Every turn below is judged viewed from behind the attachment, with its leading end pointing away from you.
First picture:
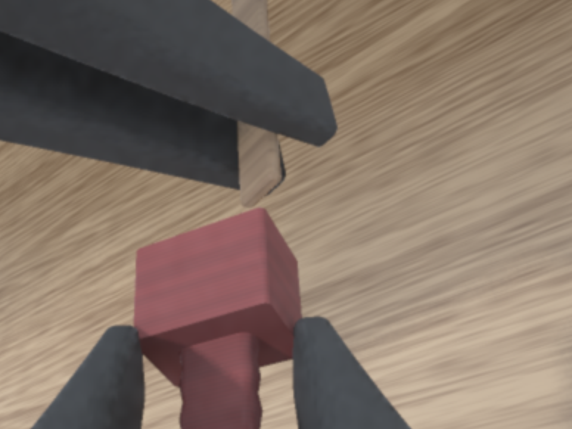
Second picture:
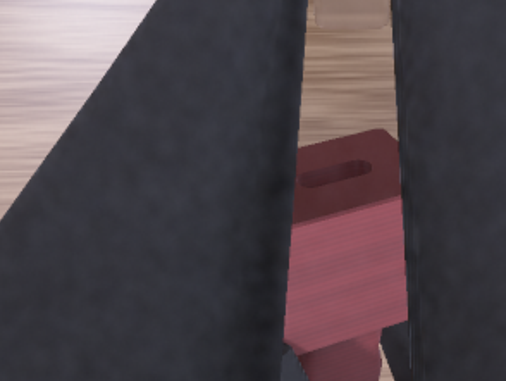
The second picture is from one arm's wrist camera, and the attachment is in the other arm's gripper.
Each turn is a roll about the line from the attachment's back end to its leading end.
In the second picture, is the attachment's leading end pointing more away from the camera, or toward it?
Toward
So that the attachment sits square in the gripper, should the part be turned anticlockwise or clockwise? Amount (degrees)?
Clockwise, 23°
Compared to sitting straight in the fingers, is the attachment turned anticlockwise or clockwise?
Anticlockwise
